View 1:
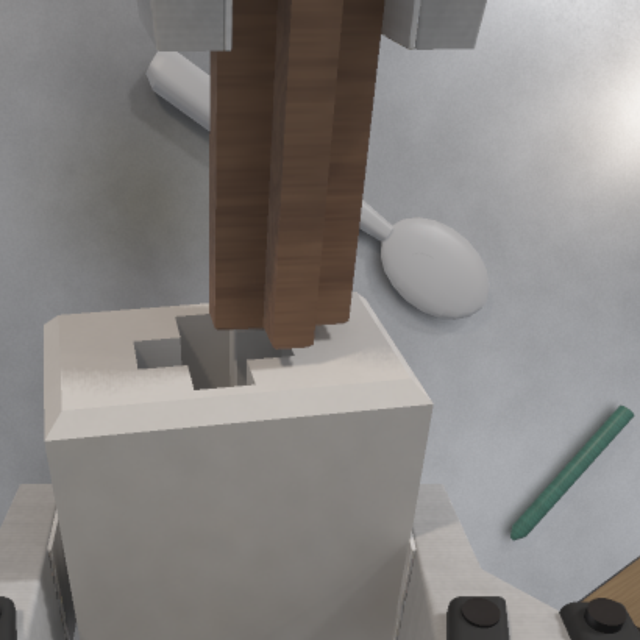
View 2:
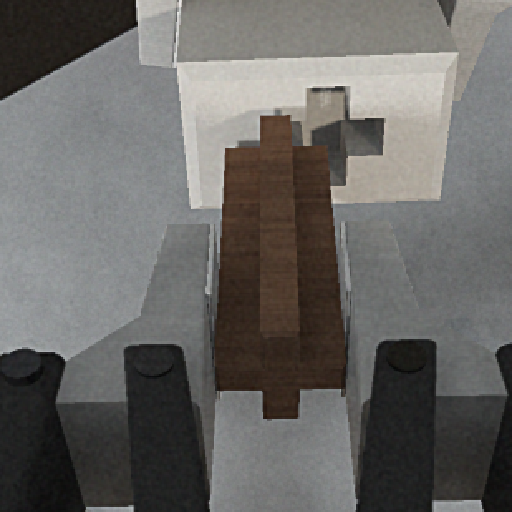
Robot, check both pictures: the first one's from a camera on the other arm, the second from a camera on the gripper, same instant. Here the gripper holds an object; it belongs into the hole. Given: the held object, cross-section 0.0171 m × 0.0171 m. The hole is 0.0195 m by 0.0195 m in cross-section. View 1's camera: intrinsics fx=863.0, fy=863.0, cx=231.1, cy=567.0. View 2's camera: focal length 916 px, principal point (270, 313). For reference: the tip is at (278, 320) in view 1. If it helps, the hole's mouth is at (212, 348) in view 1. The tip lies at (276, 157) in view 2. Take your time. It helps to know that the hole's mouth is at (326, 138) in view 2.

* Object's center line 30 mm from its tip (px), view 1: (293, 49)
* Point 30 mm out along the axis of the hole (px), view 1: (206, 82)
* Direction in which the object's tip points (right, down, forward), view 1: [-0.02, 0.77, 0.64]
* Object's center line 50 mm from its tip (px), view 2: (280, 377)
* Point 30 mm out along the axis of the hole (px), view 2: (344, 248)
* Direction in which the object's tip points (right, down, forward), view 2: [-0.01, -0.70, 0.72]
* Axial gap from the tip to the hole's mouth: 2.1 mm
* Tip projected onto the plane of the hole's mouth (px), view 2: (275, 150)
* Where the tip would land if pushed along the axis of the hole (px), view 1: (277, 335)
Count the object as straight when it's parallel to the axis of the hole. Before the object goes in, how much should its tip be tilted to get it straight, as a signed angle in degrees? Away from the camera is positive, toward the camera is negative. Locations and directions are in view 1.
+2.2°
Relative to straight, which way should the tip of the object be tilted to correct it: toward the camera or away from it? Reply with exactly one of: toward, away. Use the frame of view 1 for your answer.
away
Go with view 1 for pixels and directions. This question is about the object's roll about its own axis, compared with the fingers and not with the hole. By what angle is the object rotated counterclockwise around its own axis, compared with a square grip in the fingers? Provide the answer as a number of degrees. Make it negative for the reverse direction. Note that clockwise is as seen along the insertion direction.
0.0
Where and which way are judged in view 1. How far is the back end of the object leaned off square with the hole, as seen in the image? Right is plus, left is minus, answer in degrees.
1.5°
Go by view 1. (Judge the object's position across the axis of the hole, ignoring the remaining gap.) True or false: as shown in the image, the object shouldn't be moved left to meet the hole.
False
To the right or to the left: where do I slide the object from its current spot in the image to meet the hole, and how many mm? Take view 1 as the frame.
To the left, 8.3 mm
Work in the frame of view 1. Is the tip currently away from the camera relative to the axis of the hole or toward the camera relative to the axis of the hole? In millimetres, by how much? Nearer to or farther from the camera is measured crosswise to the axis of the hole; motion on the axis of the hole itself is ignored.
Away, 3.5 mm
